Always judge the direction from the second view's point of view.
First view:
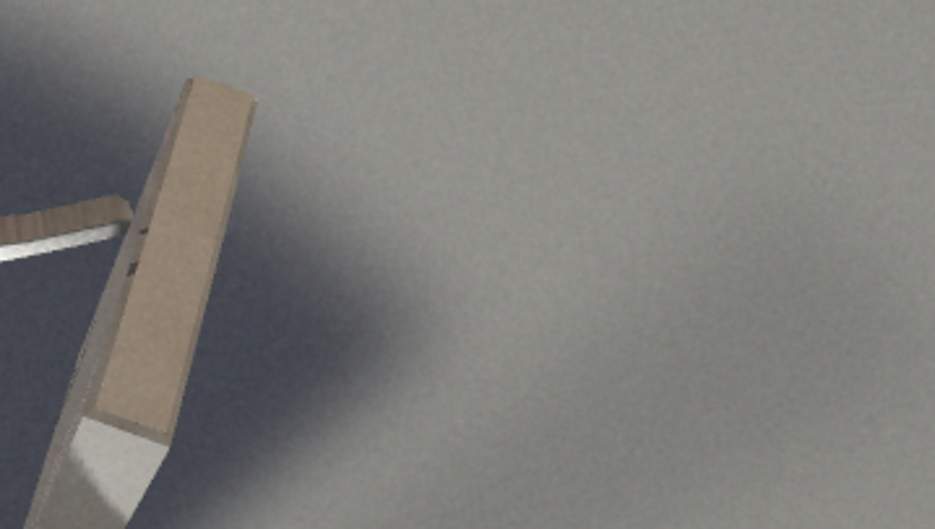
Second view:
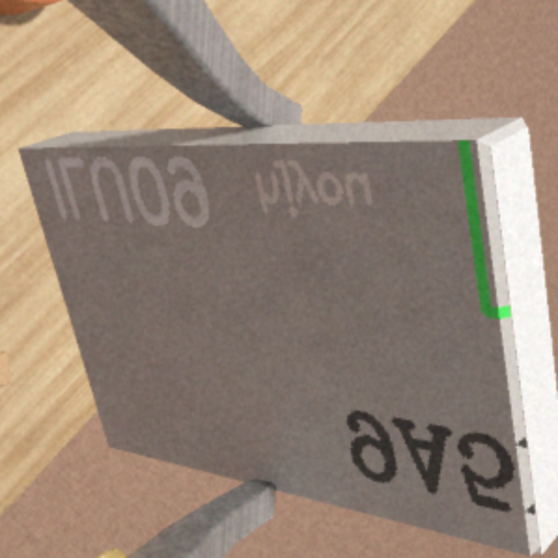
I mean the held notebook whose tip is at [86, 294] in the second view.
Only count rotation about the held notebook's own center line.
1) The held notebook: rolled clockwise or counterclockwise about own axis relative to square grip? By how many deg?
counterclockwise, 22.9°
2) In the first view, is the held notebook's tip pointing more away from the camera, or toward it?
toward
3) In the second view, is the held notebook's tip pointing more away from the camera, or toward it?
away
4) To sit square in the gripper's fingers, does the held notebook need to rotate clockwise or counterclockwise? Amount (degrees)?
clockwise, 22.9°
